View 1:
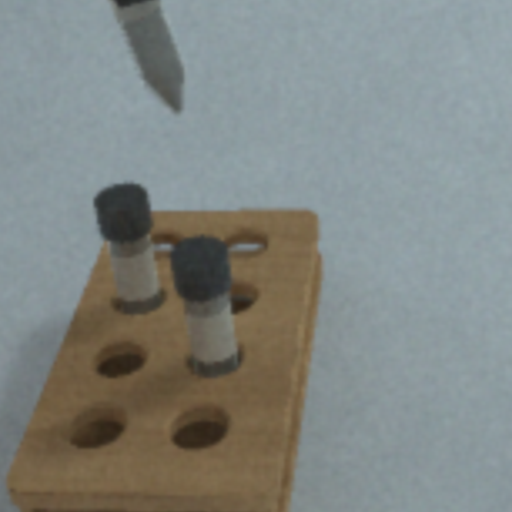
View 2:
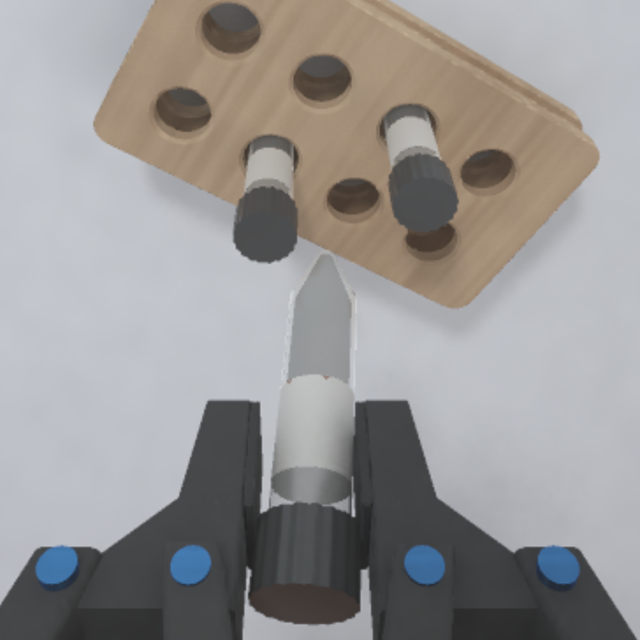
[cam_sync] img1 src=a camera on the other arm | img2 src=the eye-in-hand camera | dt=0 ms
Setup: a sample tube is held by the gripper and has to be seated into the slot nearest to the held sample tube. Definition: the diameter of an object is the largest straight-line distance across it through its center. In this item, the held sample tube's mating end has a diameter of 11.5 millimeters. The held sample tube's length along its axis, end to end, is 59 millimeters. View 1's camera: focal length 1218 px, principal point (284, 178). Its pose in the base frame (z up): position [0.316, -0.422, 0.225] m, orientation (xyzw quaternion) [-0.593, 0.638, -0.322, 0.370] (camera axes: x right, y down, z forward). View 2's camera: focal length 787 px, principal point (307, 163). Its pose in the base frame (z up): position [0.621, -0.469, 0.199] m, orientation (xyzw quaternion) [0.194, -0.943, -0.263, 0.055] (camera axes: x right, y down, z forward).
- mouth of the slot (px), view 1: (229, 296)
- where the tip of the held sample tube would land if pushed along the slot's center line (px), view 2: (321, 106)
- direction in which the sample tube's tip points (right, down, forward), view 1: [0.29, 0.81, 0.51]
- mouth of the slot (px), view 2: (322, 84)
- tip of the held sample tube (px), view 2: (326, 254)
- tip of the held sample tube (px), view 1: (179, 112)
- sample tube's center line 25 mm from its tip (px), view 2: (318, 373)
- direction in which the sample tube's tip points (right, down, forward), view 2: [0.07, -0.67, 0.74]
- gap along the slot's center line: 59.2 mm
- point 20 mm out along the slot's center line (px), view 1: (221, 236)
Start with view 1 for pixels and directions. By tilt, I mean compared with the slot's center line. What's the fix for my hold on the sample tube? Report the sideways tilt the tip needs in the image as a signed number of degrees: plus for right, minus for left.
-11.5°
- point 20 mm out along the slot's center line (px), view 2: (323, 123)
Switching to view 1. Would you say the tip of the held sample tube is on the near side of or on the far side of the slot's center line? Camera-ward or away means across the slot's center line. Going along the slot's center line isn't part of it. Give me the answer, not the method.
near side
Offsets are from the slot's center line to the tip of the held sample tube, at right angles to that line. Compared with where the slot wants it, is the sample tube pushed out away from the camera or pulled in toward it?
Pulled in
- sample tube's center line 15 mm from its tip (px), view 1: (158, 60)
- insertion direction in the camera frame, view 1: [0.09, 0.85, 0.52]
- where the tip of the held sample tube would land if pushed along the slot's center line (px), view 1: (208, 303)
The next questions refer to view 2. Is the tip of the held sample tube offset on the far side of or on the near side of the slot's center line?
far side
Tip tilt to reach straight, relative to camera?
10.7° away from the camera.
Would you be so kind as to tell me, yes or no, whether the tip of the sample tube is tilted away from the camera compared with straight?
No
